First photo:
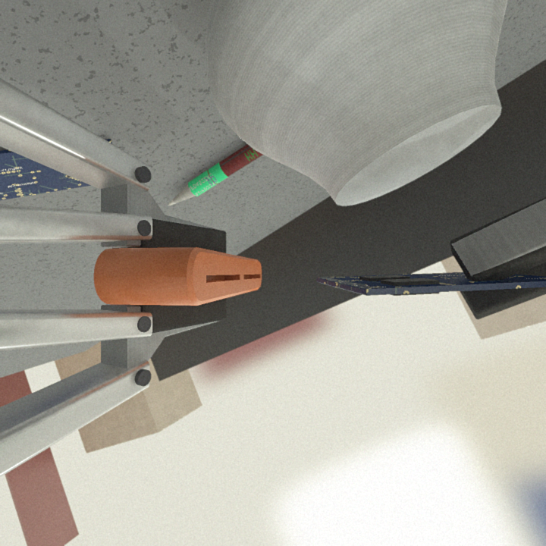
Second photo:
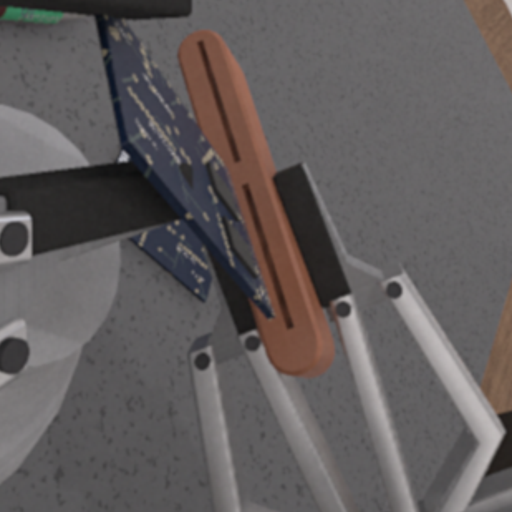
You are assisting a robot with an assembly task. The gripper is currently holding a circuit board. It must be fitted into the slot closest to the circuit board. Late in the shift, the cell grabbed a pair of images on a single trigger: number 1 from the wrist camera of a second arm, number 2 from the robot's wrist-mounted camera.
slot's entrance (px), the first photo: [226, 277]
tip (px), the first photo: [336, 284]
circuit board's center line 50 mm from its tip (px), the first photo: [483, 278]
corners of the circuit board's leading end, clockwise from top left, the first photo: [316, 277], [365, 289], [365, 295], [316, 282]
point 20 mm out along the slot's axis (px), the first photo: [288, 278]
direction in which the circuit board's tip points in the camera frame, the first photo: [-0.98, 0.03, -0.18]
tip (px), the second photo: [247, 239]
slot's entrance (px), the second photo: [266, 253]
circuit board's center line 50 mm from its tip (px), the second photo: [147, 107]
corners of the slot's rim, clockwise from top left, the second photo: [241, 185], [248, 182], [294, 327], [287, 330]
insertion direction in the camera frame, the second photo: [0.18, 0.36, 0.91]
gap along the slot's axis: 34.9 mm
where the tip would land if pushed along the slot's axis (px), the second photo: [278, 264]
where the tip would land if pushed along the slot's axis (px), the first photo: [222, 284]

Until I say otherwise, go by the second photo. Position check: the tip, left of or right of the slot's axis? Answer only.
right

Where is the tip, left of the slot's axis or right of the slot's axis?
right

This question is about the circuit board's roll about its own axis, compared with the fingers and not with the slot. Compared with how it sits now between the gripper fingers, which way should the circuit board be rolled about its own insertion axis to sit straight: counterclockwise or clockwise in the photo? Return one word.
clockwise

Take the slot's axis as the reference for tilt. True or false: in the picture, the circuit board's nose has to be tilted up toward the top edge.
True

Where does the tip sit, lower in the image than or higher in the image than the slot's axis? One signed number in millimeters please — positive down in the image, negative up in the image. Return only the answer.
2.9

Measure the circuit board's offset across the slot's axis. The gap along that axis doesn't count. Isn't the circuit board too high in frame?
No

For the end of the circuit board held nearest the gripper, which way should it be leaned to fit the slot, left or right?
right

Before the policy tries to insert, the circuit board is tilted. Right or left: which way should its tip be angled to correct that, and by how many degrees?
Left, 7.5 degrees

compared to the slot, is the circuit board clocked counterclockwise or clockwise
counterclockwise

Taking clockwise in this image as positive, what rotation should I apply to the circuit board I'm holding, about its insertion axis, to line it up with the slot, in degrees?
+3.7°
